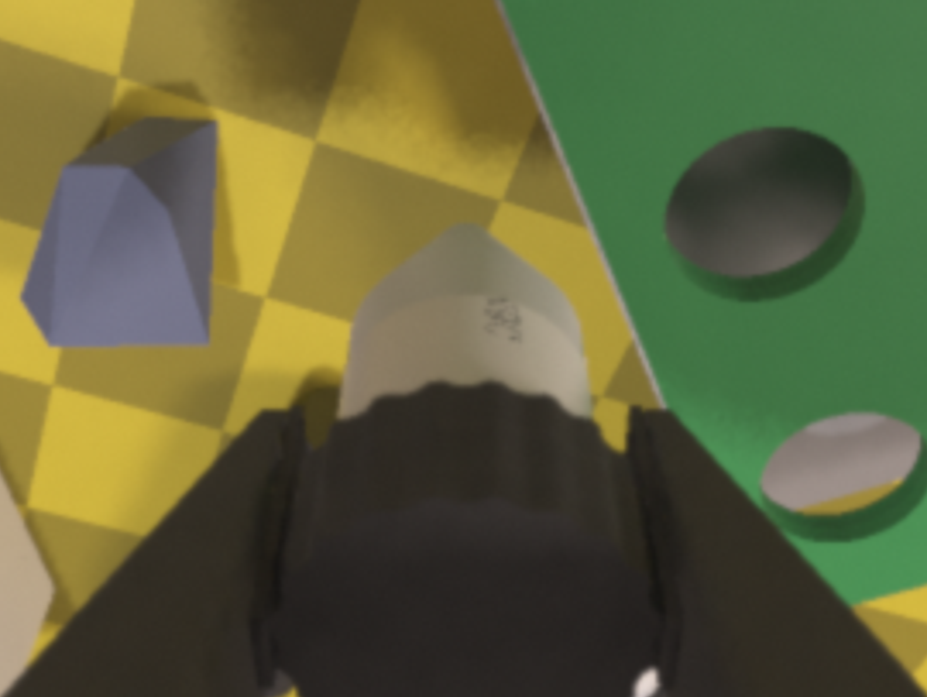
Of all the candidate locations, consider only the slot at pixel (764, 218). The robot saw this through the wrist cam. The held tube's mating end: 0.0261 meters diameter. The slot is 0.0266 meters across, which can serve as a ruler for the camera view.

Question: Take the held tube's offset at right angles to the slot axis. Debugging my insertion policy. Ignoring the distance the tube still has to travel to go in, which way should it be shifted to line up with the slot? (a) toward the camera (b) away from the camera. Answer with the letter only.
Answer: b

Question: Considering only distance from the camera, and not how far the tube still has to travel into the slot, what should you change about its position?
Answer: Move it farther from the camera

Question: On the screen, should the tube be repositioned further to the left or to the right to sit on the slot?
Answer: It should be repositioned further to the right.
